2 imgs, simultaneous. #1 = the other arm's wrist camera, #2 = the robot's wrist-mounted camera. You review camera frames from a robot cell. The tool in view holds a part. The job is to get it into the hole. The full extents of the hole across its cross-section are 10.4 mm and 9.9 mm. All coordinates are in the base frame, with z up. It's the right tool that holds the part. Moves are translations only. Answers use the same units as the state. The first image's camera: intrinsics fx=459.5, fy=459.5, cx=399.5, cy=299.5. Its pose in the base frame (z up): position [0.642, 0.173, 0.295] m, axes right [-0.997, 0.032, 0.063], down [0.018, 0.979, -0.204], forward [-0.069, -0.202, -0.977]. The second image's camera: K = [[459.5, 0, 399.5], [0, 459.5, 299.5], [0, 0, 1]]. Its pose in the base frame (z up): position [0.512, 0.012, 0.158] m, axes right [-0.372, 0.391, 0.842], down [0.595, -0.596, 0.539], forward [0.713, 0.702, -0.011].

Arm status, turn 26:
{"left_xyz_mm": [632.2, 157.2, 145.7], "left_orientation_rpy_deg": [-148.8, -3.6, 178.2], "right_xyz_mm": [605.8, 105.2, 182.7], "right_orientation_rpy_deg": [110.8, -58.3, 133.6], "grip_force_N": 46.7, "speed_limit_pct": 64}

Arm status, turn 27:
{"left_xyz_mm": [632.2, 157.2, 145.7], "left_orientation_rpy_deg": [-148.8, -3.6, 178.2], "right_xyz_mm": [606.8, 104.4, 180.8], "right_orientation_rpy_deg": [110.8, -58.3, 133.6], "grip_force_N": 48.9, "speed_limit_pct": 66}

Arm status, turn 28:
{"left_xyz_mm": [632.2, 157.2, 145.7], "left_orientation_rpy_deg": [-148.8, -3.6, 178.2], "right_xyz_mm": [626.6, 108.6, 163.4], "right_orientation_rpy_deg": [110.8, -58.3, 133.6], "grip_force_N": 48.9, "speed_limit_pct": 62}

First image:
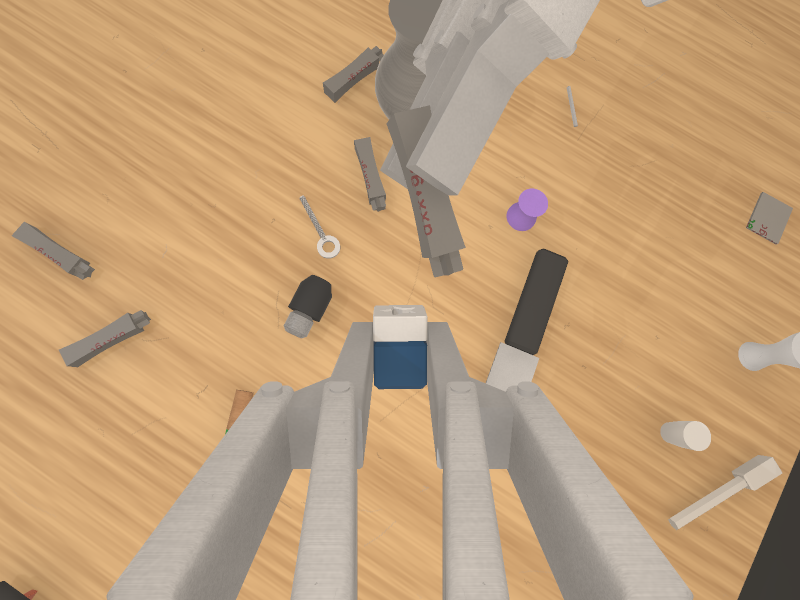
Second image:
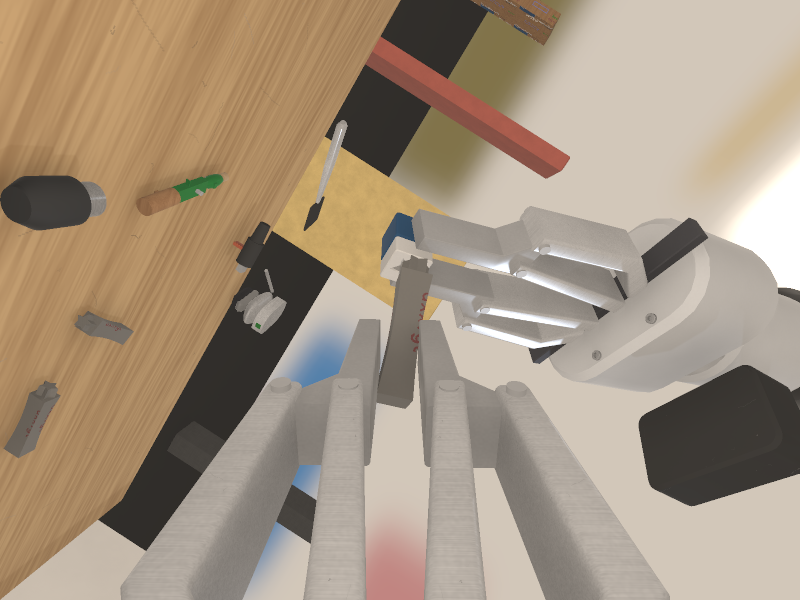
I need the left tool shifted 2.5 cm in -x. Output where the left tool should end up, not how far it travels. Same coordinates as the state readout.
[607.2, 157.2, 145.7]
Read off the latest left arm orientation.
[-148.8, -3.6, 178.2]
